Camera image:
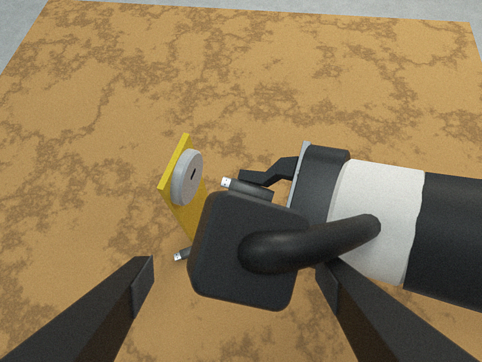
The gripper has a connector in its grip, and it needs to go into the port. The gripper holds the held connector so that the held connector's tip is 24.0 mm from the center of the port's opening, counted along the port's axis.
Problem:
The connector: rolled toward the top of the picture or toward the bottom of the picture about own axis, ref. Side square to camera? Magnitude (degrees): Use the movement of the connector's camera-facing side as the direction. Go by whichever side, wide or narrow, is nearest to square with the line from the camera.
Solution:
Can't tell exactly from this view: somewhere between 17 degrees up and 27 degrees down. I'd look again from closer, or from another side.
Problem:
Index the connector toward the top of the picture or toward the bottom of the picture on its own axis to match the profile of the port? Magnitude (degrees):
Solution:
Unclear from this view: probably between 45 degrees up and 0 degrees. I'd look again from closer, or from another side.
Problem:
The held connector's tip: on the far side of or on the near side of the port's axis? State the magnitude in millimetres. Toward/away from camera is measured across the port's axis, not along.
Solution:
Hard to tell from this view: somewhere between 2.0 mm to the near side and 9.0 mm to the far side. I'd look again from closer, or from another side.
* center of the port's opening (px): (193,174)
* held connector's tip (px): (221,181)
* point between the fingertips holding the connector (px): (238,187)
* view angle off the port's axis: 72 degrees
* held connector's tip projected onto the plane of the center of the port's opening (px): (193,173)
